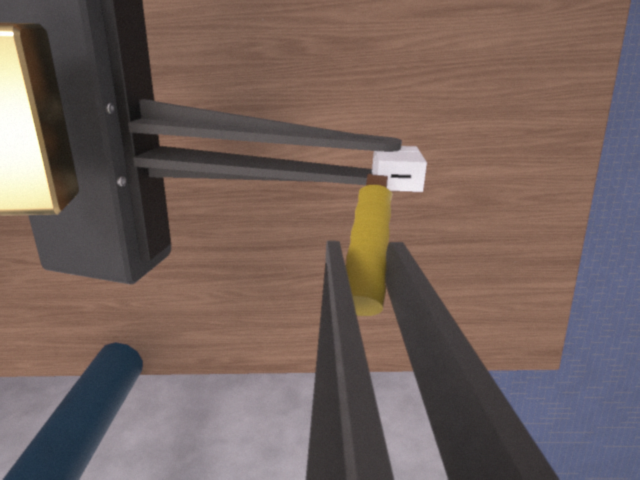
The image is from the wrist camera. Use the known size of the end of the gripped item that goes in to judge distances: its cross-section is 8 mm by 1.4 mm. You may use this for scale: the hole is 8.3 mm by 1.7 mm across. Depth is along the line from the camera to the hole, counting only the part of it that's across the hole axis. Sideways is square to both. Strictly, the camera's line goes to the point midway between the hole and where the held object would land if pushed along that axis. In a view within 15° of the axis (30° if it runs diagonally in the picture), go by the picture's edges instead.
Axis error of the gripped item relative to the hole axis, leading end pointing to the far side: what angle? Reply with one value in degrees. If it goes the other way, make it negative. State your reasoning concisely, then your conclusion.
Leading end at (377,176)
50 mm back along its center line: (369,242)
If it were straight, that would be at (390,225)
The difference has a component of 11.3 px to the far side
At about 2.97 px/mm, that's 11.3 / 2.97 = 3.8 mm
Its tail end leans asin(3.8 / 50) = 4° that way, so its leading end points to the near side
Answer: -4
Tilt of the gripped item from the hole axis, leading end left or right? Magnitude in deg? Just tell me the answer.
right, 9°
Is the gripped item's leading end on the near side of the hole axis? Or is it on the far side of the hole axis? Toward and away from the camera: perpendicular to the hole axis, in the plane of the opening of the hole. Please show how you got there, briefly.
Leading end at (377,176), hole at (401,176)
Gap along the axis ≈ 1.4 mm
Pushed straight in, it lands at (377,175)
Its miss has a component of 9.0 px to the near side
Scale that way ≈ 2.39 px/mm
Offset = 9.0 / 2.39 = 3.8 mm
Answer: near side
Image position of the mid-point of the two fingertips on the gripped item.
(361,257)
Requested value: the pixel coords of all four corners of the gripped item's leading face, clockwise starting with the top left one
(368,174), (387,175), (387,178), (368,177)
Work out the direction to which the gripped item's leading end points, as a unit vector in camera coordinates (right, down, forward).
[0.17, -0.55, 0.82]
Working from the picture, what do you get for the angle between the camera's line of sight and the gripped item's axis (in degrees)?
24°
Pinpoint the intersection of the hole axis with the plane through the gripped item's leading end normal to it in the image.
(401,177)
